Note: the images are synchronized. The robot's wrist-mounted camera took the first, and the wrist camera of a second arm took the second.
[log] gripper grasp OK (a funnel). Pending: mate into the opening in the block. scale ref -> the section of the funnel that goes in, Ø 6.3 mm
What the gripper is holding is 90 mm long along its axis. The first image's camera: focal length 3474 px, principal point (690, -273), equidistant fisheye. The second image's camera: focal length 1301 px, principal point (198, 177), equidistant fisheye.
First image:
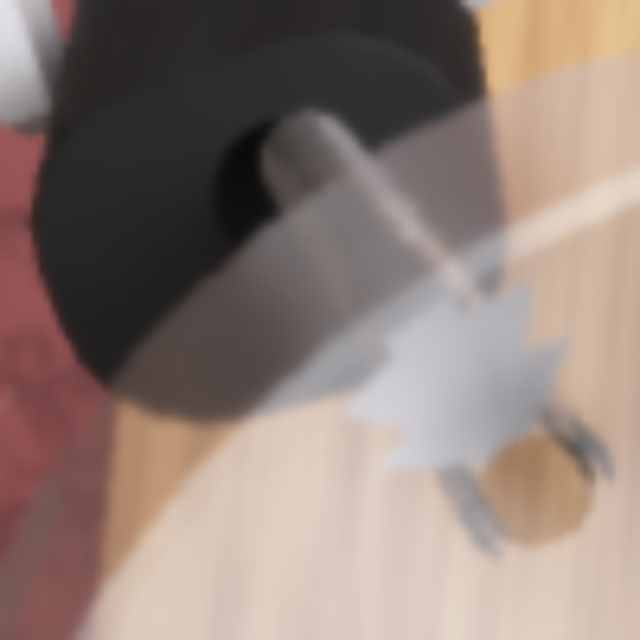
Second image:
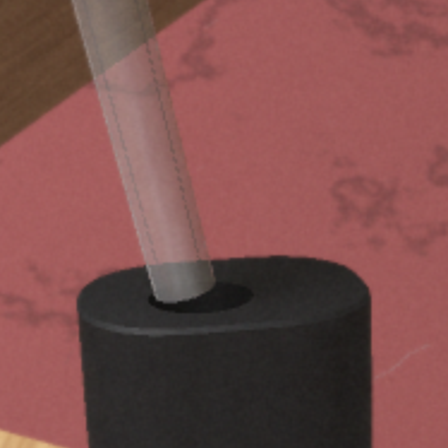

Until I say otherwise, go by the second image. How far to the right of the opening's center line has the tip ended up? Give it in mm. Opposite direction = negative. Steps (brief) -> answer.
Tip at (185, 289), opening at (200, 297)
Gap along the axis ≈ 1.4 mm
Pushed straight in, it lands at (186, 306)
Its miss has a component of 14.9 px to the left
Scale that way ≈ 12.07 px/mm
Offset = 14.9 / 12.07 = 1.2 mm
Answer: -1.2
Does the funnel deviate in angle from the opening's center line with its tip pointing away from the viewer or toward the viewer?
Away
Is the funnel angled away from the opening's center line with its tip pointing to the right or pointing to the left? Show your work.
Tip at (185, 289)
20 mm back along its center line: (123, 52)
If it were straight, that would be at (172, 44)
The difference has a component of 49.2 px to the left
At about 12.75 px/mm, that's 49.2 / 12.75 = 3.9 mm
Its rear end leans asin(3.9 / 20) = 11° that way, so its tip points to the right
Answer: Right
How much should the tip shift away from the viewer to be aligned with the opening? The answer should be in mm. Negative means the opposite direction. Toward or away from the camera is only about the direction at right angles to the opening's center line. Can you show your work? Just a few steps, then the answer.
The second image: tip at (185, 289), opening at (200, 297)
The first image: tip at (309, 160), opening at (296, 196)
Let g be the gap along the axis, d the offset away from the second image's camera, and s the offset to the right in the second image
s ≈ -1.2 mm
In the second image it looks 0.7 mm out along the axis: 0.96 g + 0.29 d = 0.7
In the first image it looks -1.9 mm out along the axis: 0.35 g + 0.91 d + 0.22 s = -1.9
Solving: g = 1.4 mm, d = -2.4 mm
Answer: 2.4
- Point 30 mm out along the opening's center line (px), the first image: (293, 433)
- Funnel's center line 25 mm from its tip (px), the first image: (408, 305)
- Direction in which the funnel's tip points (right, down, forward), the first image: [-0.28, -0.14, 0.95]
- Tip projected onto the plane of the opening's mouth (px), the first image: (309, 150)
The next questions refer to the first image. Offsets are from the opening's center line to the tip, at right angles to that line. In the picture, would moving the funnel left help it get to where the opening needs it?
Yes
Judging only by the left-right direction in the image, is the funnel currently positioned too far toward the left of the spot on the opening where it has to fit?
No
